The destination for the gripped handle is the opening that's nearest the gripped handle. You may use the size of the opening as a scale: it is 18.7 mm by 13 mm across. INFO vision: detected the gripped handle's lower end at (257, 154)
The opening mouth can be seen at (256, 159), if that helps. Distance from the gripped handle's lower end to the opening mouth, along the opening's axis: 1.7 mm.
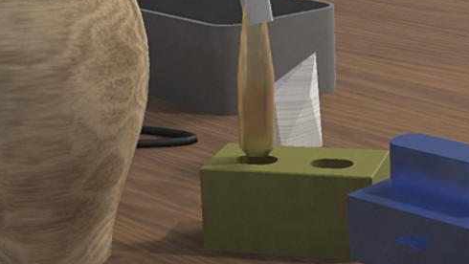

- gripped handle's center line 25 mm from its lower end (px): (256, 99)
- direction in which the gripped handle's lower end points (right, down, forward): [-0.02, 0.94, 0.35]
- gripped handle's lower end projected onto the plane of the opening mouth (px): (257, 158)
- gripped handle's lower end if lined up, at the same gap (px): (256, 155)
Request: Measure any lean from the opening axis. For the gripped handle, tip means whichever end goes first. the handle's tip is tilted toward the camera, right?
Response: no
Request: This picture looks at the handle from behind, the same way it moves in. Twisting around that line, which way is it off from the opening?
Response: Counterclockwise.
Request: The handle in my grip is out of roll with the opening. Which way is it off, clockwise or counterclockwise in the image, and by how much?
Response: Counterclockwise, by 13°.
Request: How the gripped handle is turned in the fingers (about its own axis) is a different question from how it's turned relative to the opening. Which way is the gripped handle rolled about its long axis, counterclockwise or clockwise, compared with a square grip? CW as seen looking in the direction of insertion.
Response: clockwise
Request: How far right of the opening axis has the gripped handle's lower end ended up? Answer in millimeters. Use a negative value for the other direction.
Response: 0.5
